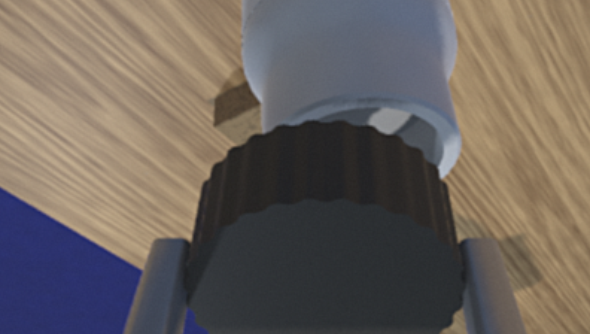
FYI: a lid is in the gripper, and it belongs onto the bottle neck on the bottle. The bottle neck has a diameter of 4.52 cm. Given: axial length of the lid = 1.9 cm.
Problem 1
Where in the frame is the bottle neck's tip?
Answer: (362, 158)

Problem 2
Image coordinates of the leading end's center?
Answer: (324, 214)

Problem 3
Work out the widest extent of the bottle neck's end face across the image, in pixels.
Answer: 192 px

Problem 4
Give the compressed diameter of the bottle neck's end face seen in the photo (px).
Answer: 110 px

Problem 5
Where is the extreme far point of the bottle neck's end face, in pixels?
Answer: (365, 209)

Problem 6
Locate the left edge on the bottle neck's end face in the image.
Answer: (267, 168)

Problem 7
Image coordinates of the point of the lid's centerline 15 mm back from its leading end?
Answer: (324, 276)

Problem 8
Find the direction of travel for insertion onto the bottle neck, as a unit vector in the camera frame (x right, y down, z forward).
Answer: [-0.07, -0.71, 0.70]

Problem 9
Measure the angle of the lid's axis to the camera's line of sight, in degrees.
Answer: 49°

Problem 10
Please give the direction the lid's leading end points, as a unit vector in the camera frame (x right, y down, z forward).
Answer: [0.00, -0.57, 0.82]

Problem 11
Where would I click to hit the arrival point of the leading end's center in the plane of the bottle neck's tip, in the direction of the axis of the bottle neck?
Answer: (319, 144)

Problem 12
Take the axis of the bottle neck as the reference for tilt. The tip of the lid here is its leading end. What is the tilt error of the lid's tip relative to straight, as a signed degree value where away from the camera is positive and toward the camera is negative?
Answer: +11°

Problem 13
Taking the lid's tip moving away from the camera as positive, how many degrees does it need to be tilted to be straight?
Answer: -11°

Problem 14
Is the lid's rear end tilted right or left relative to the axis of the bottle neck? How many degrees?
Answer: Left, 3°

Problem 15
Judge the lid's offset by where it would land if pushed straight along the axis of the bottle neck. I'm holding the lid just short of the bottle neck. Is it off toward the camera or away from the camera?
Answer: It's off toward the camera.
